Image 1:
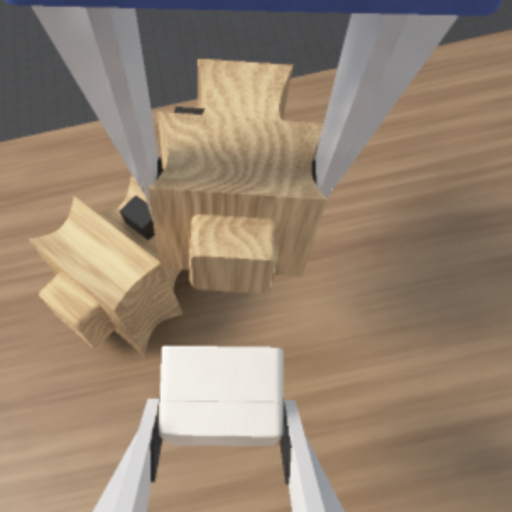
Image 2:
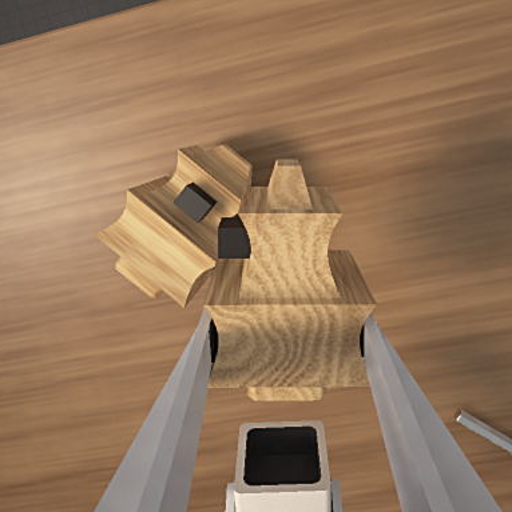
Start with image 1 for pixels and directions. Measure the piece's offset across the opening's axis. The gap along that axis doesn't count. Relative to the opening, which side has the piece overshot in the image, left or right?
Right
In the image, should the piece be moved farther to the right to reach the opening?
No
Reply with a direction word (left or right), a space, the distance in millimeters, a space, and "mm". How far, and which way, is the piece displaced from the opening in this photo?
right 2.5 mm
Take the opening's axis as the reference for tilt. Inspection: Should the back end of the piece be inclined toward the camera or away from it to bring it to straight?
The back end should be inclined 5° toward the camera.
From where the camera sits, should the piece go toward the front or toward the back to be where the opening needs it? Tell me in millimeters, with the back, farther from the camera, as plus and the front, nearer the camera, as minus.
-5.4 mm
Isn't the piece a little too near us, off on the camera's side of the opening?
No
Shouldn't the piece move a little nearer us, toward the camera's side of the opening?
Yes
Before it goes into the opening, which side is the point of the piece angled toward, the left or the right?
It's angled toward the left.
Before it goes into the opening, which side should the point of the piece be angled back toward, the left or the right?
It should be angled back toward the right.
